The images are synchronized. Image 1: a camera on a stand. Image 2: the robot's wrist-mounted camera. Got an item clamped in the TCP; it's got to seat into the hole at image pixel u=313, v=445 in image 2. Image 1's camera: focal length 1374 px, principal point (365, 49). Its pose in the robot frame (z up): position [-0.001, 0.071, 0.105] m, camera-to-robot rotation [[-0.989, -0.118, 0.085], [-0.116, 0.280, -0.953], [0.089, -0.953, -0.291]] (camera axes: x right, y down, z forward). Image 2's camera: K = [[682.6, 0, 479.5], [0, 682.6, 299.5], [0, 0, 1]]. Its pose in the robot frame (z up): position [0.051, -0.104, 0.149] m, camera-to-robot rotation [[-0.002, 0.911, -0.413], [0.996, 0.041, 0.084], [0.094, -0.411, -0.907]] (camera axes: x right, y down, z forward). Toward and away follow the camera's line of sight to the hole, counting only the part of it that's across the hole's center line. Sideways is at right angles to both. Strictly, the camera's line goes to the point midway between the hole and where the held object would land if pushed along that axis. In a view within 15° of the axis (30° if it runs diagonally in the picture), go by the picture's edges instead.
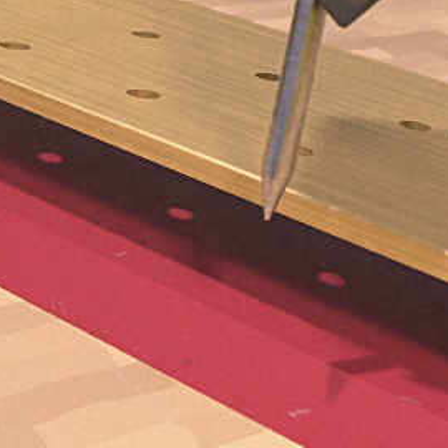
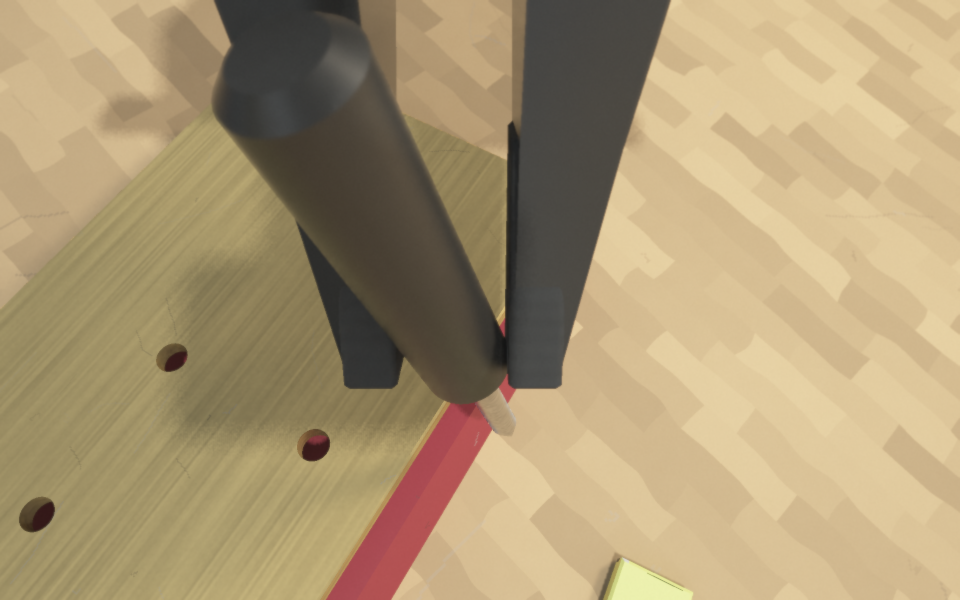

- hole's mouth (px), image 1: (295, 150)
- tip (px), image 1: (266, 219)
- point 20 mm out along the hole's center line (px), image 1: (315, 21)
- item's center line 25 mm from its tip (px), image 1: (307, 26)
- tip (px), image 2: (510, 434)
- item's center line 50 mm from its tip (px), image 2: (425, 295)
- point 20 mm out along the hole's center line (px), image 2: (283, 407)
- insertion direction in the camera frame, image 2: [0.01, 0.47, 0.89]
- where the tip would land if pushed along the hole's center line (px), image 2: (510, 435)
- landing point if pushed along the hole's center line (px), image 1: (266, 221)
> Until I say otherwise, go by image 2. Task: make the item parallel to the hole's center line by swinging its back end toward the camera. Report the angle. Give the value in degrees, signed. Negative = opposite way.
+6
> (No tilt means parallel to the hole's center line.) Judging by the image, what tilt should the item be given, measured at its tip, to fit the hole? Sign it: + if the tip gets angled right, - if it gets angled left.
-11°
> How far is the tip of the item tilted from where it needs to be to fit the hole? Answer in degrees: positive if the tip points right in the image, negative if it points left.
+11°
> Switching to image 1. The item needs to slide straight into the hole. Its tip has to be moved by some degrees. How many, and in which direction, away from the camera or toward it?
13 degrees, away from the camera.
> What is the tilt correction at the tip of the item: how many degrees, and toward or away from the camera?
13° away from the camera
